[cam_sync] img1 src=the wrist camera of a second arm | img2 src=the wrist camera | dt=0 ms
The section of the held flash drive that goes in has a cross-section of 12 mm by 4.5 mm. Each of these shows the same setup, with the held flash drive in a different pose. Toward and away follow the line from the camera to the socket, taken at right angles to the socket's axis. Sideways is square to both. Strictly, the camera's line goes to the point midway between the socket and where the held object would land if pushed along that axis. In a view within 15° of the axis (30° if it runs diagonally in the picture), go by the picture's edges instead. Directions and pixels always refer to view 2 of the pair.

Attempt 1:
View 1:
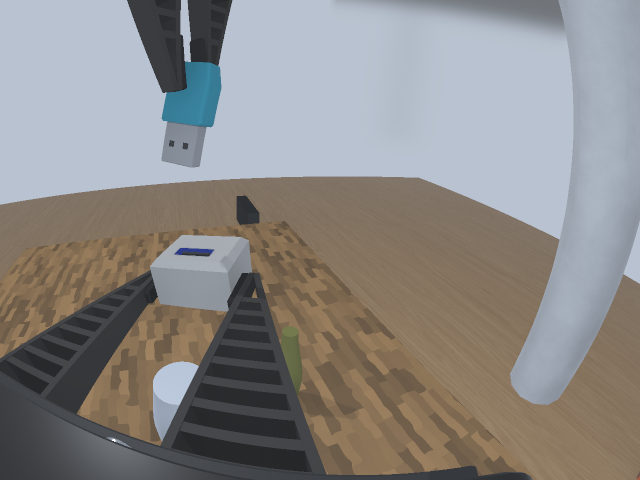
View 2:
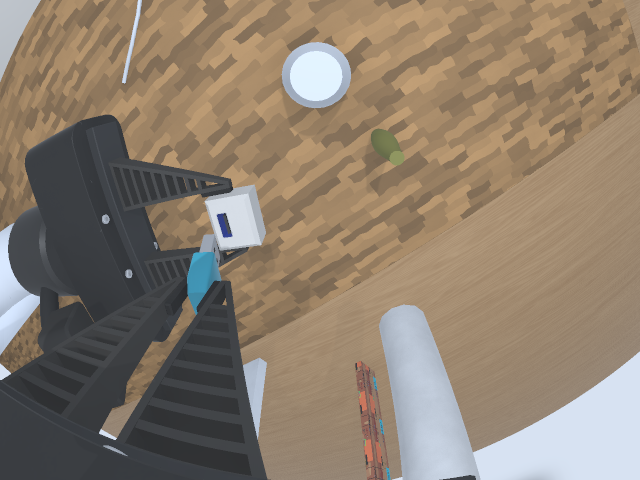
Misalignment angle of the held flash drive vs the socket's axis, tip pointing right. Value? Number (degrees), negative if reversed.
-8
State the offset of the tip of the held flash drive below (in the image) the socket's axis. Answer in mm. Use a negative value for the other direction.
-3.3
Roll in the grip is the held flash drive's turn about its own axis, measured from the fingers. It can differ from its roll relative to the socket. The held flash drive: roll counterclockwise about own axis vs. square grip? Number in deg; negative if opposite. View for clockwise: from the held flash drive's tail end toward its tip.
-1
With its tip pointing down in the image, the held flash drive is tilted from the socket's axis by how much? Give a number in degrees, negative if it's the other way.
-11
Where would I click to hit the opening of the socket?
x=224, y=225
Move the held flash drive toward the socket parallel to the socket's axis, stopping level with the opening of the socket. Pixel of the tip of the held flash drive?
x=230, y=219
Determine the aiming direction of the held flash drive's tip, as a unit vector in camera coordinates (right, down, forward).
[-0.15, -0.62, 0.77]

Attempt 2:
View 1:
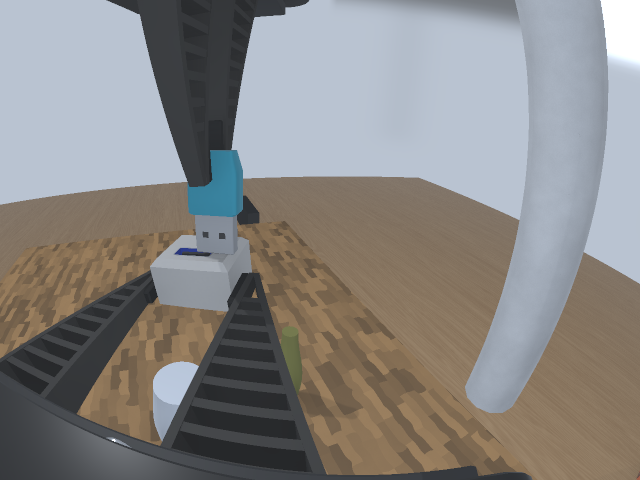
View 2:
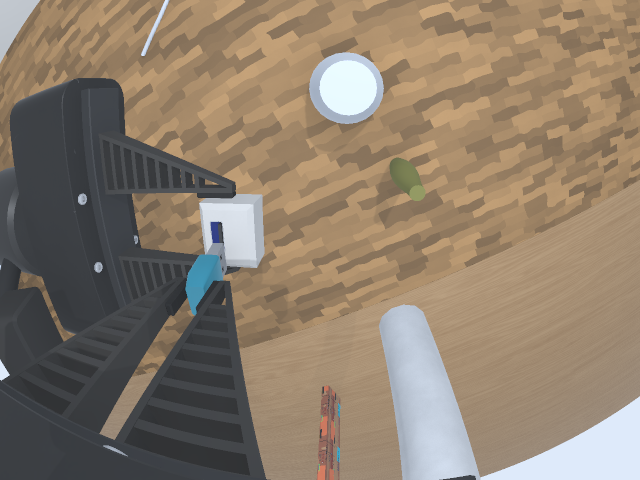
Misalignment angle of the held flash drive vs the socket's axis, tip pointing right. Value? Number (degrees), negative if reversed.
-6
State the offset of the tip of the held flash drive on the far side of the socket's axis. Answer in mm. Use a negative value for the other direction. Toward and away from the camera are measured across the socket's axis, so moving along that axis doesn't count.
5.7
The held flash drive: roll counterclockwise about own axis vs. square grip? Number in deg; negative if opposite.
0
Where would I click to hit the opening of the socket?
x=217, y=236
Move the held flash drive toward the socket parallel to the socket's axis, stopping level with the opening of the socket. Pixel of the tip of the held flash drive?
x=220, y=255
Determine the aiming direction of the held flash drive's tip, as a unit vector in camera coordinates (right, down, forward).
[-0.05, -0.45, 0.89]

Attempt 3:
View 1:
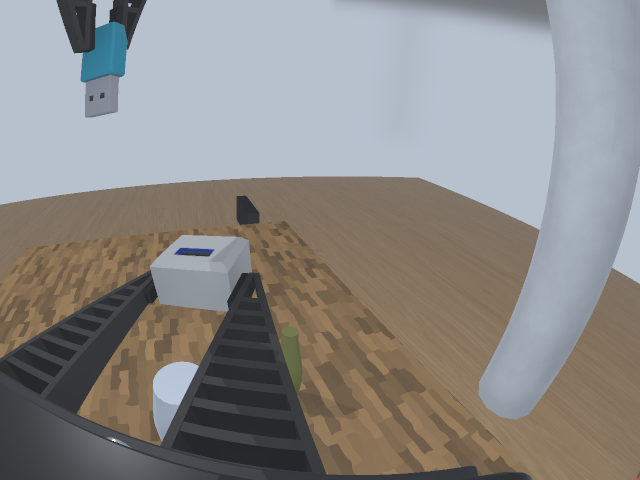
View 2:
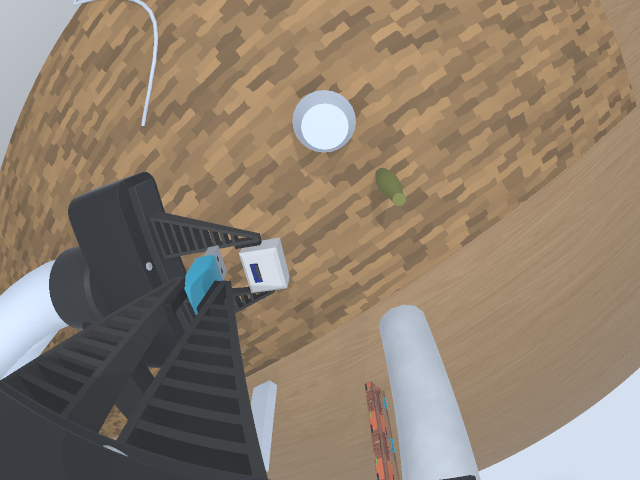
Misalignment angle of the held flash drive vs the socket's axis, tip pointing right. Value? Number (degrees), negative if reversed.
-5
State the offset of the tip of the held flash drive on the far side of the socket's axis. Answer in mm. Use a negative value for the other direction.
-25.1
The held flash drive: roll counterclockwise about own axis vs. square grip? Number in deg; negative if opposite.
11
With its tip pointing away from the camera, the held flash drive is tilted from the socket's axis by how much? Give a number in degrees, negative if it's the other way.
4
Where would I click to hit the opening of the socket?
x=256, y=273
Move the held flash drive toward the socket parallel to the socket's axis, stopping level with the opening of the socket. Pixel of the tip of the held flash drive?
x=244, y=221
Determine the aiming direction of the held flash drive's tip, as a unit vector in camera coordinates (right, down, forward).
[-0.11, -0.38, 0.92]

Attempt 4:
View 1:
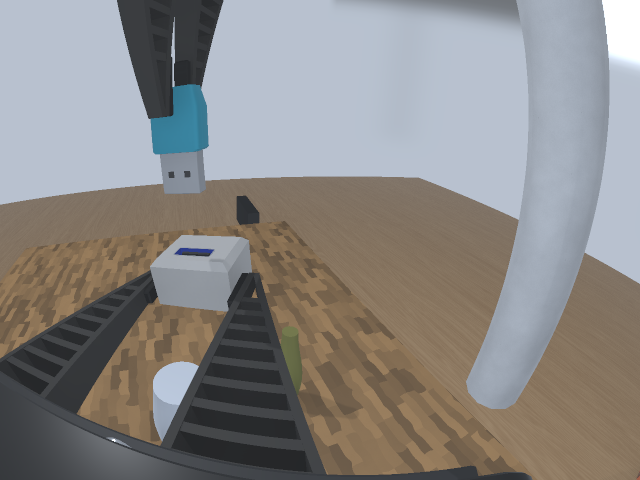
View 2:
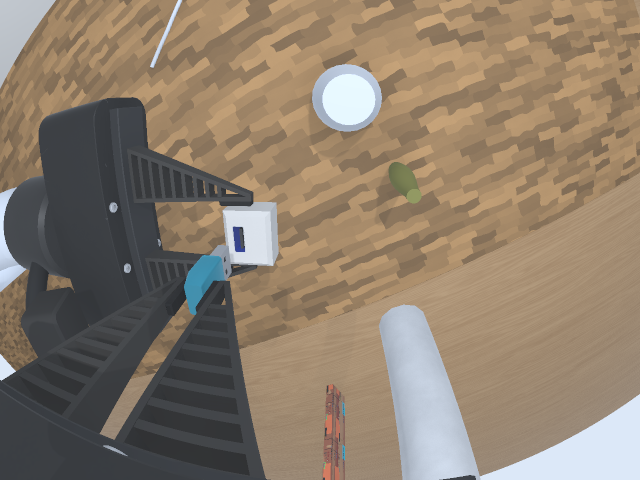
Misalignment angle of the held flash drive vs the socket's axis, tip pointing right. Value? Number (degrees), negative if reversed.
0
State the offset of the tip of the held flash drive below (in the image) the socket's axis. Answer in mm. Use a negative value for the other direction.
0.0
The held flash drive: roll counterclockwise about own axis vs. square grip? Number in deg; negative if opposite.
0
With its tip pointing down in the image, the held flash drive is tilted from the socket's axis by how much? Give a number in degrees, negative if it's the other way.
0
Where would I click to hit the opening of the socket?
x=239, y=239
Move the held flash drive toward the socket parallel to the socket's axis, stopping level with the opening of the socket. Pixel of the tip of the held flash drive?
x=239, y=239
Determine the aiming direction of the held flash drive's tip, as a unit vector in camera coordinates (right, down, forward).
[0.04, -0.40, 0.92]
